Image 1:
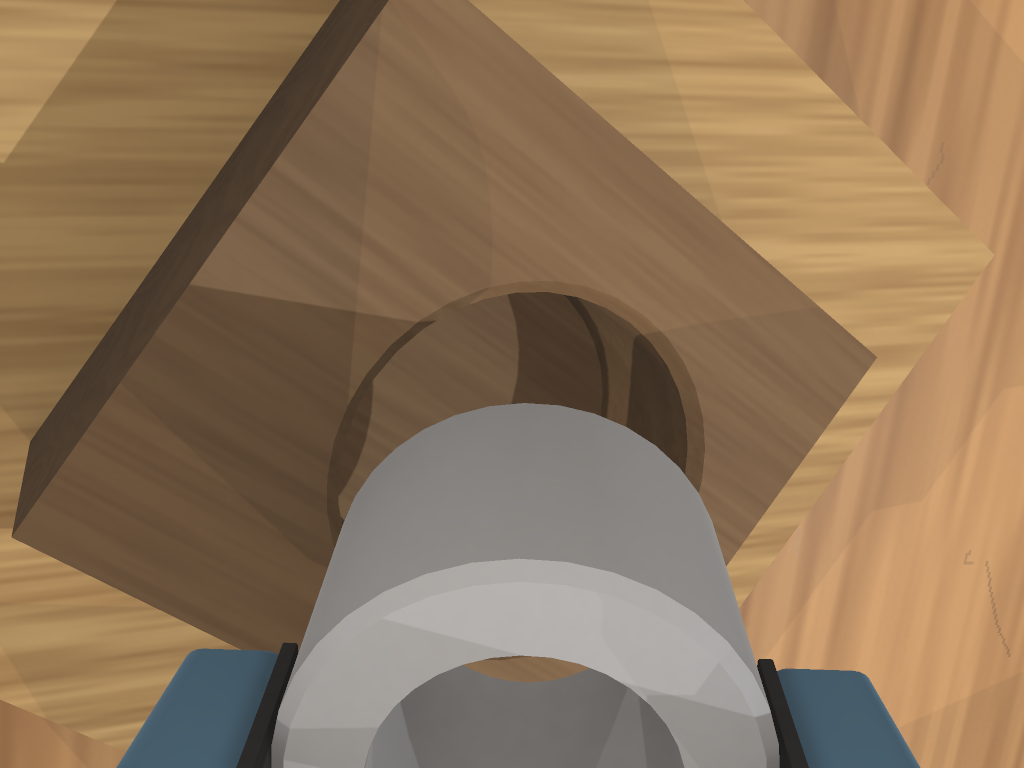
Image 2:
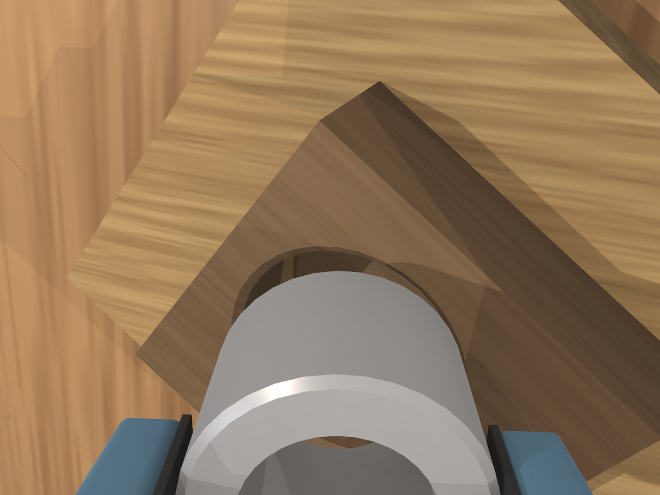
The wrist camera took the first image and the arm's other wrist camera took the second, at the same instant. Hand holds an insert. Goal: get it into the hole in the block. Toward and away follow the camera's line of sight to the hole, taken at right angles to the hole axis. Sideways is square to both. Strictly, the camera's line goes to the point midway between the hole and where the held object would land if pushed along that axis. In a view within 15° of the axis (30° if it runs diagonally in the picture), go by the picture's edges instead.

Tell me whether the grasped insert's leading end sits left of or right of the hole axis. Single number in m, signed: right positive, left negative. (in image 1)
-0.0041
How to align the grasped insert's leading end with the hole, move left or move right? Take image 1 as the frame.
right
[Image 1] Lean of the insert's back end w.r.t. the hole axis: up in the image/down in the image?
down
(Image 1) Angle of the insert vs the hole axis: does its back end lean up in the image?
no
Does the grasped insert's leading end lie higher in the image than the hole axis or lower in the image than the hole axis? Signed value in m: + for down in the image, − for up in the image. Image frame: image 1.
0.0047
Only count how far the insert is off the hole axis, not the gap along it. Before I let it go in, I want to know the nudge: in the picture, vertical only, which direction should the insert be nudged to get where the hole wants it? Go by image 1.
Up
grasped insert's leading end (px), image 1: (527, 581)
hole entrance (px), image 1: (526, 478)
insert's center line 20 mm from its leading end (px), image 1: (525, 734)
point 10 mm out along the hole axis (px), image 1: (566, 518)
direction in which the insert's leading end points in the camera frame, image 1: [0.02, -0.36, 0.93]
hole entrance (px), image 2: (342, 361)
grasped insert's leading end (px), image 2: (339, 384)
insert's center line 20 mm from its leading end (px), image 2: (337, 485)
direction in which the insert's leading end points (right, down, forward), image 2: [0.02, -0.36, 0.93]
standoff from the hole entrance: 0.0114 m
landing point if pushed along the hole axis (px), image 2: (368, 340)
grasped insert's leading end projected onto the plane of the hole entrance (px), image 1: (486, 529)
